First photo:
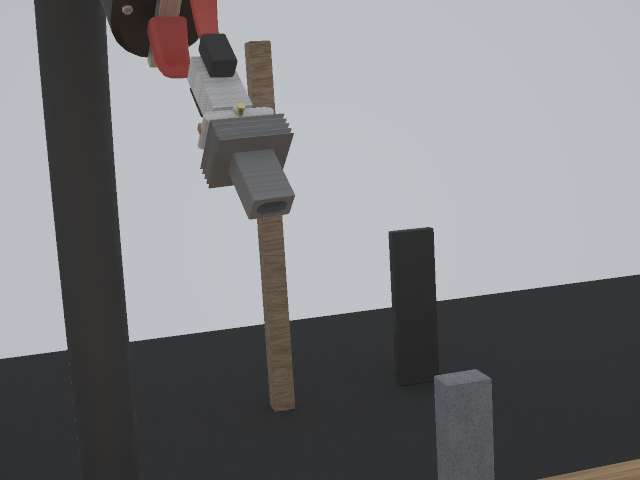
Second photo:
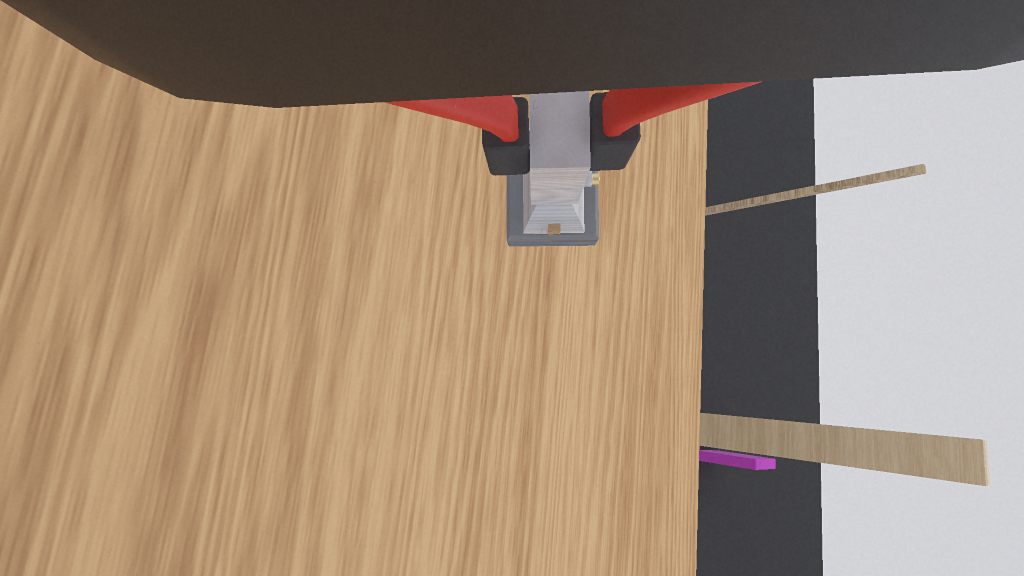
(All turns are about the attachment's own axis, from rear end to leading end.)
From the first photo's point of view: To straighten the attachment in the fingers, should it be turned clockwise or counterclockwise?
clockwise
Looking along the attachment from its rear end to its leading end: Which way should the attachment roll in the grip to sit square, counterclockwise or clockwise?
counterclockwise
